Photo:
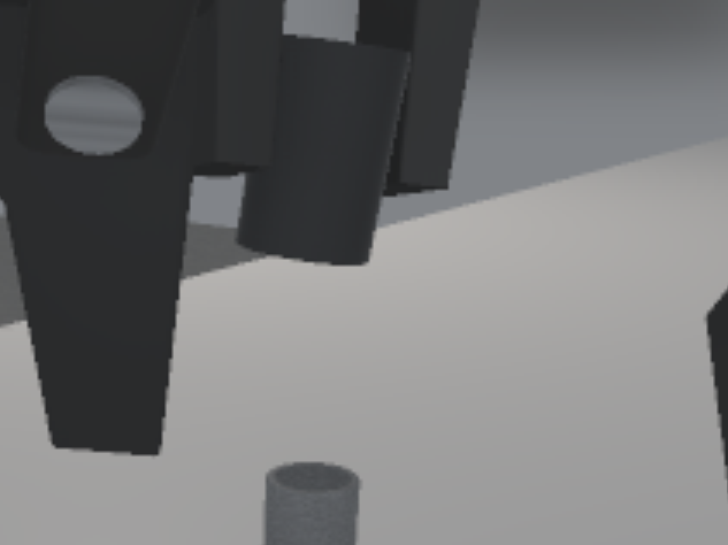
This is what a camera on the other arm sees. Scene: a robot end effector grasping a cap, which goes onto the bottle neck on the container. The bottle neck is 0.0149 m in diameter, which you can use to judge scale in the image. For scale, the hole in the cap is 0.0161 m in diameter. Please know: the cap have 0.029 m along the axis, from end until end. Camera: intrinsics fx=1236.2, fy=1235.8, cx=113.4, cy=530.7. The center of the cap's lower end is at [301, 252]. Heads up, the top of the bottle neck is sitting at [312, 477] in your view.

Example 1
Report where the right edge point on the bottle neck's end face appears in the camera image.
[360, 479]

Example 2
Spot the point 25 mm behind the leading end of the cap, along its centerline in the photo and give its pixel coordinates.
[334, 72]

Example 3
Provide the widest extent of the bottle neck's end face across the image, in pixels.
94 px

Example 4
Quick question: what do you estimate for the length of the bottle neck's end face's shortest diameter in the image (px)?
33 px

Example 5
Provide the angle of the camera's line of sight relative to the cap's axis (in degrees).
83.1°

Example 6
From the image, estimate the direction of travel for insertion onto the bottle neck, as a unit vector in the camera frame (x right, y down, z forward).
[0.02, 0.92, 0.39]

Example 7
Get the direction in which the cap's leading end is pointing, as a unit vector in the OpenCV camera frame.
[-0.13, 0.93, 0.35]

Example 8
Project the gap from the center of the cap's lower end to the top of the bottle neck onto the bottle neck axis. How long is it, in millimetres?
36 mm

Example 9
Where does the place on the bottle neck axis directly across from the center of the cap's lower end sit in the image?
[323, 251]

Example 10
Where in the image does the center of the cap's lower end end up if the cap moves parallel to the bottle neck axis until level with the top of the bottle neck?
[291, 479]

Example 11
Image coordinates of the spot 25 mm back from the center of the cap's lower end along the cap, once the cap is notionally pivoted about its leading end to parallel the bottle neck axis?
[309, 71]

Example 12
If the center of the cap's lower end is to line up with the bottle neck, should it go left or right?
Right

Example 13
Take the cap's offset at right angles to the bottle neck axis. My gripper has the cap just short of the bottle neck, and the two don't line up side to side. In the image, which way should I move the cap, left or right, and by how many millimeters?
Right, 3 mm

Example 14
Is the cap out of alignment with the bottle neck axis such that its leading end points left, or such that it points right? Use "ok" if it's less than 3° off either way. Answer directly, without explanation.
Left

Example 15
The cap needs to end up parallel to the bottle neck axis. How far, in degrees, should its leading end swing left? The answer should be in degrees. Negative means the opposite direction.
-8.0

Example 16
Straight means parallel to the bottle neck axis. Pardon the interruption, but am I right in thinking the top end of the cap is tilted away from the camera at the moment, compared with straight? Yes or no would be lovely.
Yes

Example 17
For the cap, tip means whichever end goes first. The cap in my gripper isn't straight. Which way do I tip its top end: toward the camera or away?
Toward the camera.
